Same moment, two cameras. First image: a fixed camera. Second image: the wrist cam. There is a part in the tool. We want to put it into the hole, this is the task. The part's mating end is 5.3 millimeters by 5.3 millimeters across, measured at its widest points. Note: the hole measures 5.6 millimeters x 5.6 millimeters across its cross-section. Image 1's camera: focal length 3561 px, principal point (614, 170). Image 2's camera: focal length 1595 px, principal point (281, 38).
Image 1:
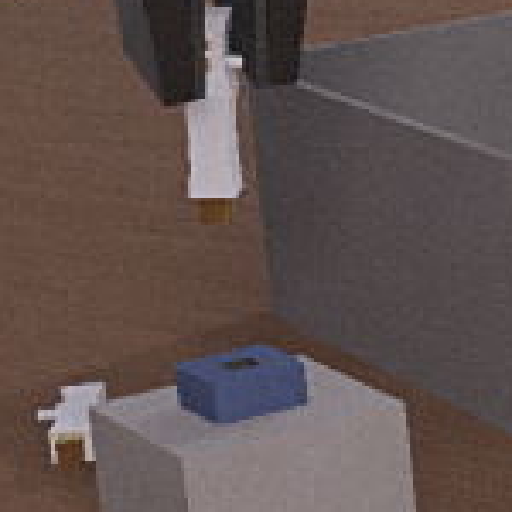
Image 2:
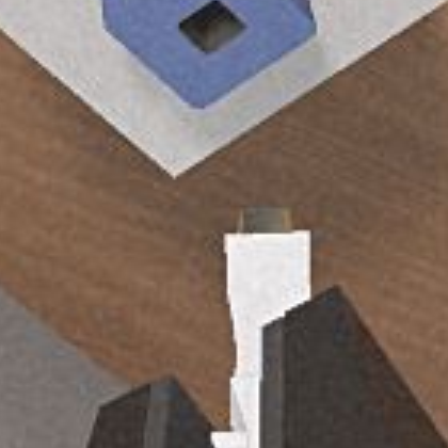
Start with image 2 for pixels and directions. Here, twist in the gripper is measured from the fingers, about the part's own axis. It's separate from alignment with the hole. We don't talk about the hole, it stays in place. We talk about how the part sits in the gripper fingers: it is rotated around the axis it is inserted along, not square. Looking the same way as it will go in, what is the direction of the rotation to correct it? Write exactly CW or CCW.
CCW
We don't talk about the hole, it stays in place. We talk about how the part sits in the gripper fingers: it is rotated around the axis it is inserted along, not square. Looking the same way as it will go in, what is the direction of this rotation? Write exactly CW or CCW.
CW
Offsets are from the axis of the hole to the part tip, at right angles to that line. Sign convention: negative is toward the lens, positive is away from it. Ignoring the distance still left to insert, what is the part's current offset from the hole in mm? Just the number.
7.2
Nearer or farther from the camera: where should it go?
nearer
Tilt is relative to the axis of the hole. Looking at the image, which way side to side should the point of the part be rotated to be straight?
Left
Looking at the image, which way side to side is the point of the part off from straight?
Right
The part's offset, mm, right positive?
1.4 mm
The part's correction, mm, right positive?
-1.4 mm
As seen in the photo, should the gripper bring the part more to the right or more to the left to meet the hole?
It should bring it more to the left.
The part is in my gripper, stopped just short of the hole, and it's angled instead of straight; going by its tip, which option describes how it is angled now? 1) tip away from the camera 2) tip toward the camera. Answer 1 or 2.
1
